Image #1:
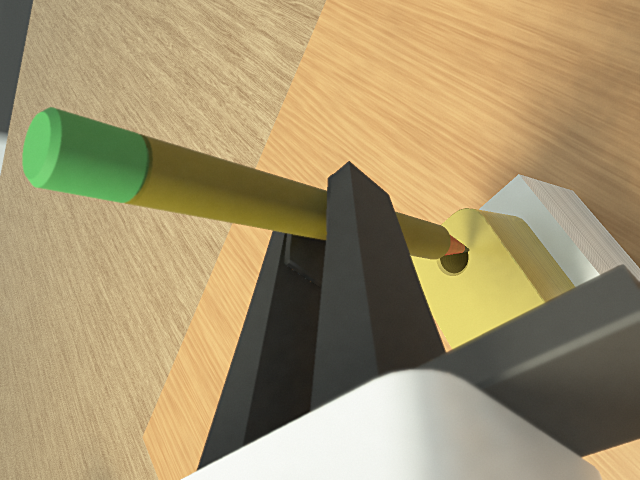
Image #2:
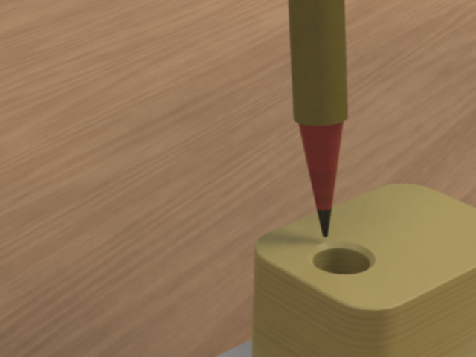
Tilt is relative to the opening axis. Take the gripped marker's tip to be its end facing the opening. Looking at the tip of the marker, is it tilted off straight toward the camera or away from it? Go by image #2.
Toward

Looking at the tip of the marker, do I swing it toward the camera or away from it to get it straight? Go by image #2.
Away

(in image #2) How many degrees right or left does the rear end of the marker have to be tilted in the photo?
4.9° right.

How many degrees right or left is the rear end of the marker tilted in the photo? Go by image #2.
4.9° left.

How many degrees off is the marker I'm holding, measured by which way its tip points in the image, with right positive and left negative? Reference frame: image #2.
4.9°

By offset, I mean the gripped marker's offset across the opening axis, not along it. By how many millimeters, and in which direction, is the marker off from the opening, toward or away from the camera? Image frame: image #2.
6.8 mm away from the camera

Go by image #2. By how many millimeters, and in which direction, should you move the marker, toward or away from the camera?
6.8 mm toward the camera

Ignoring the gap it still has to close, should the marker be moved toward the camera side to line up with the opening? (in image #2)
Yes

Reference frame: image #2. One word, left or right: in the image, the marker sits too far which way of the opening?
left
